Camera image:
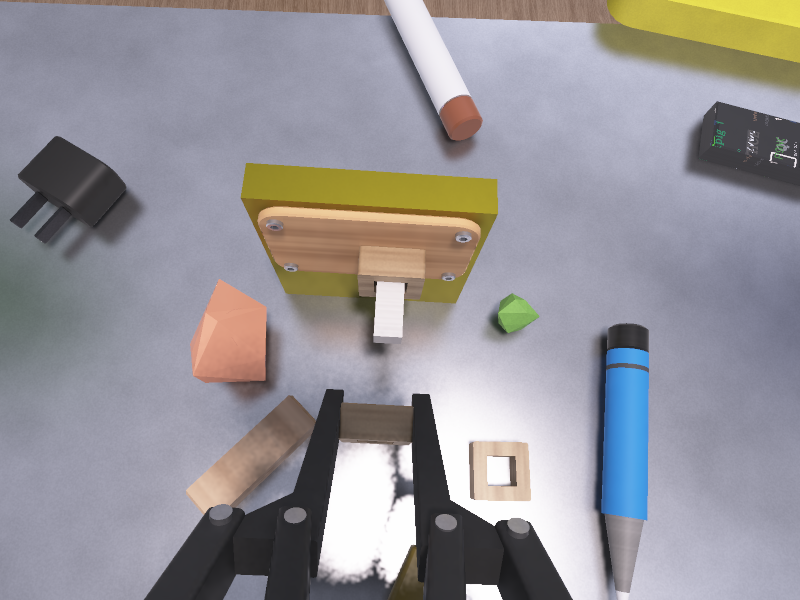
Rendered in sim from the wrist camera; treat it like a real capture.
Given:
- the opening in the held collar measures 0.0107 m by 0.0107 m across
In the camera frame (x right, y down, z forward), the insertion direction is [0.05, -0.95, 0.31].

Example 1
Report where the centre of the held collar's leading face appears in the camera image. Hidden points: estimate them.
(377, 408)
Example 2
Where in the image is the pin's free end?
(387, 340)
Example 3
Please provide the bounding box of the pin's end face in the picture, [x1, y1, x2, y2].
[373, 335, 402, 344]
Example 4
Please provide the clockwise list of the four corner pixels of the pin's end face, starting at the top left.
(373, 335), (402, 337), (400, 344), (373, 342)
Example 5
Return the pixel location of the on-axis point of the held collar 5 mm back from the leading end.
(376, 425)
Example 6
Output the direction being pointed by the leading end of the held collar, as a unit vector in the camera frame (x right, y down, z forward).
[0.05, -0.95, 0.31]
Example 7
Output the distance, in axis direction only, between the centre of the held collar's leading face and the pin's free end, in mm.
21.3 mm
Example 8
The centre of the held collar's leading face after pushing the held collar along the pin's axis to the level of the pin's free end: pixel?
(381, 340)
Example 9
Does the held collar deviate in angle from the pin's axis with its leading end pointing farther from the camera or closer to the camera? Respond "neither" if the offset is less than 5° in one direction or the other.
neither
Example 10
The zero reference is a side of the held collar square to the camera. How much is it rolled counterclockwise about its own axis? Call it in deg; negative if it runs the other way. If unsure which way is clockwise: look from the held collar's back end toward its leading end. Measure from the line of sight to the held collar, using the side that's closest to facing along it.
0
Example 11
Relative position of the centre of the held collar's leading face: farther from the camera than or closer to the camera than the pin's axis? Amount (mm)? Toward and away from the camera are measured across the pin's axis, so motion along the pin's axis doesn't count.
Farther, 0.6 mm
